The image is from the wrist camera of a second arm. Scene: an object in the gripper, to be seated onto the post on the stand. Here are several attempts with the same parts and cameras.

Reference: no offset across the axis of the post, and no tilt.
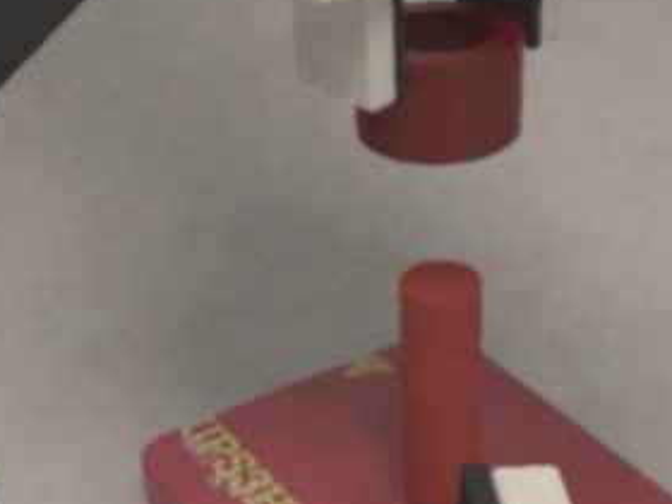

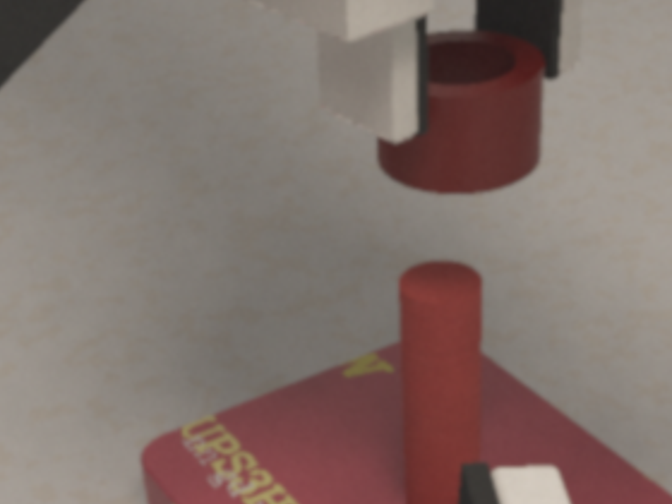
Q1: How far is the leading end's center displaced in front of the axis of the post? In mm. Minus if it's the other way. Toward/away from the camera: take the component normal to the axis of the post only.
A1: -0.8
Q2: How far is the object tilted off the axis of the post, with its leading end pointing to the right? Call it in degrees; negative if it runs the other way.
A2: 0
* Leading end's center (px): (458, 157)
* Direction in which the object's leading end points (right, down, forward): [0.05, 0.80, 0.60]

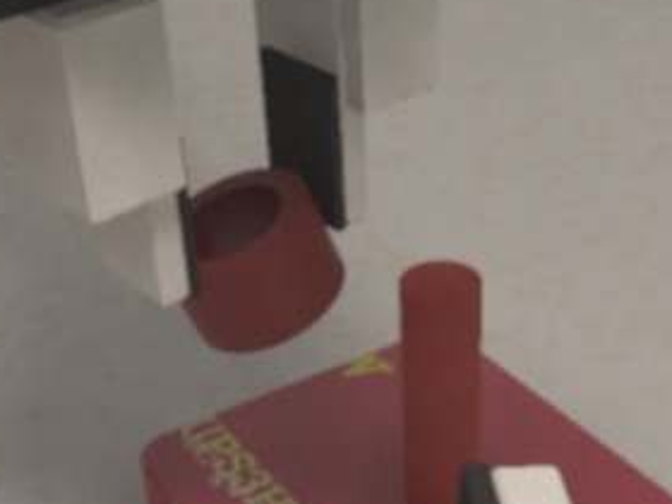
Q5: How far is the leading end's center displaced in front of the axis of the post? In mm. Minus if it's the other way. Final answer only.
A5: 10.3
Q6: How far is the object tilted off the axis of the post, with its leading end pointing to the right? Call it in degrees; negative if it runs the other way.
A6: 19
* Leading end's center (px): (271, 297)
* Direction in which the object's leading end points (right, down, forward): [0.37, 0.67, 0.65]

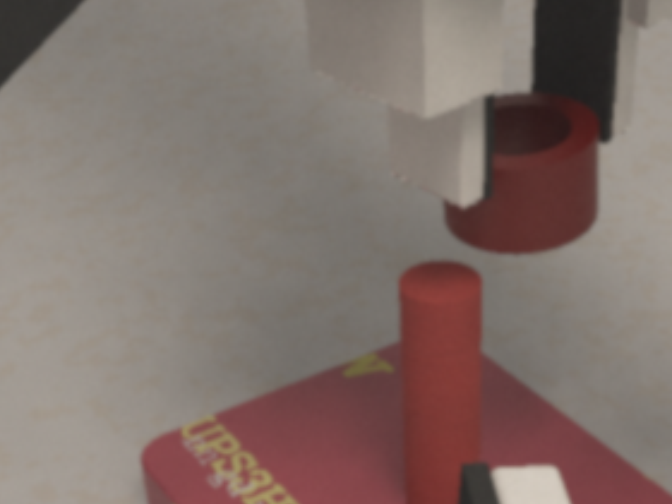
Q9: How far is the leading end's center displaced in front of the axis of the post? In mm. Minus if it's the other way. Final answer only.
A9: -8.6
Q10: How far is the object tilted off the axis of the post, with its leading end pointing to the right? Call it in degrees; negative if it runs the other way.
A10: 3
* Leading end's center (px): (520, 214)
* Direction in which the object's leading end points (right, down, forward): [0.10, 0.77, 0.63]

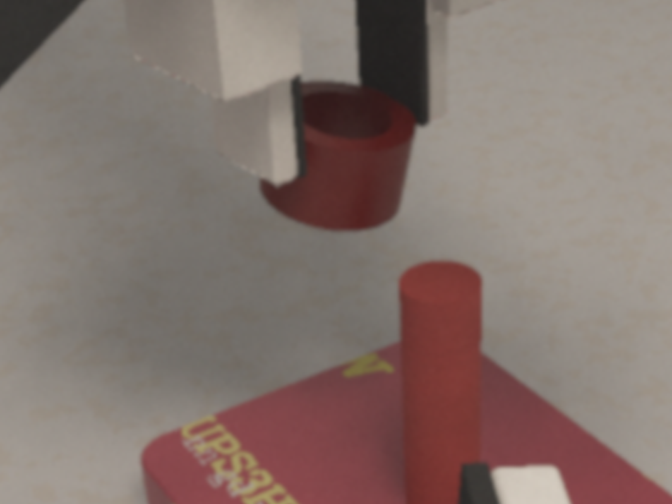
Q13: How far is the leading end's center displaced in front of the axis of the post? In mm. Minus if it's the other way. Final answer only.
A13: -24.1
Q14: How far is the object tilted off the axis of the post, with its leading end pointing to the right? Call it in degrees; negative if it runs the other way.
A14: -12
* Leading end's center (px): (330, 194)
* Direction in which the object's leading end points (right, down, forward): [-0.16, 0.77, 0.62]

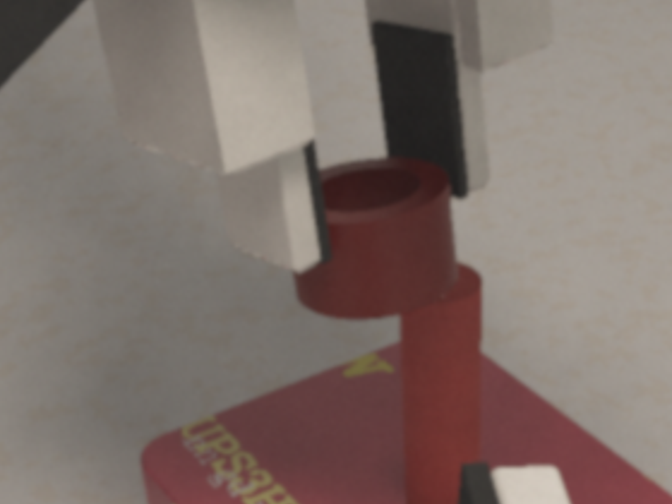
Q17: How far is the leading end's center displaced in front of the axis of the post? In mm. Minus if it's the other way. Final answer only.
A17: 12.2
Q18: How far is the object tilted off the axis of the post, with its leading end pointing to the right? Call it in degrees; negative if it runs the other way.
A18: 5
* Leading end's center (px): (377, 283)
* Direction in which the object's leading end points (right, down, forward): [0.13, 0.85, 0.51]
